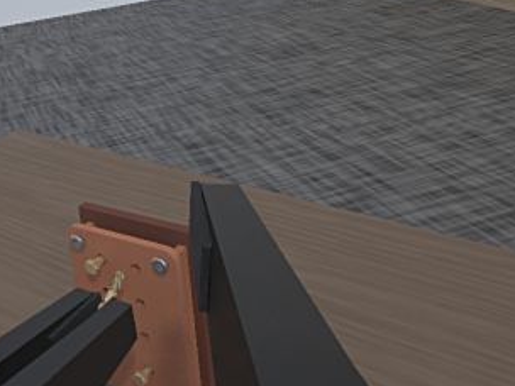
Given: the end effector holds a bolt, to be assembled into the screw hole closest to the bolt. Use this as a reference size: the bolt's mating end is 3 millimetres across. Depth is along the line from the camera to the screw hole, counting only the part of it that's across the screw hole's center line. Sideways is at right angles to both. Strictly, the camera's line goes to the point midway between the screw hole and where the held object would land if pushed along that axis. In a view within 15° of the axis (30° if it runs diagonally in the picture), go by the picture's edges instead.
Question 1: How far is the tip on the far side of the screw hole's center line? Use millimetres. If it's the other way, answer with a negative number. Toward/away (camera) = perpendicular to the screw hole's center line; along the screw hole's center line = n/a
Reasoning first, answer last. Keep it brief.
Tip at (119,274), screw hole at (135,269)
Gap along the axis ≈ 10.3 mm
Pushed straight in, it lands at (138,259)
Its miss has a component of 8.5 px towards the camera
Scale that way ≈ 2.02 px/mm
Offset = 8.5 / 2.02 = 4.2 mm
Answer: -4.2
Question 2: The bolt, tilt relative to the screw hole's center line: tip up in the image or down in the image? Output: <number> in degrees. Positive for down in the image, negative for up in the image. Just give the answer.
-21
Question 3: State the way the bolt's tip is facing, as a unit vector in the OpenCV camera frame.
[0.29, -0.54, 0.79]
